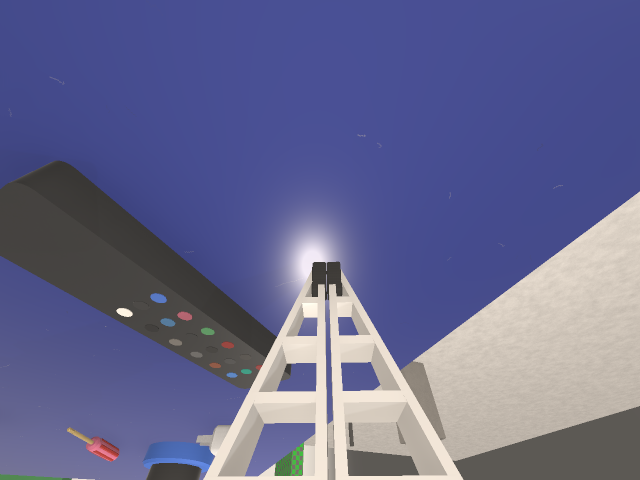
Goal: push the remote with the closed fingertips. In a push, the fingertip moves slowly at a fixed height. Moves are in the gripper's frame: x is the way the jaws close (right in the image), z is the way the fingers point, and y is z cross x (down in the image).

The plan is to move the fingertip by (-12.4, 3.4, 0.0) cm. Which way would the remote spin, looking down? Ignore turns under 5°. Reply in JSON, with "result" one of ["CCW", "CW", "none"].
{"result": "CCW"}
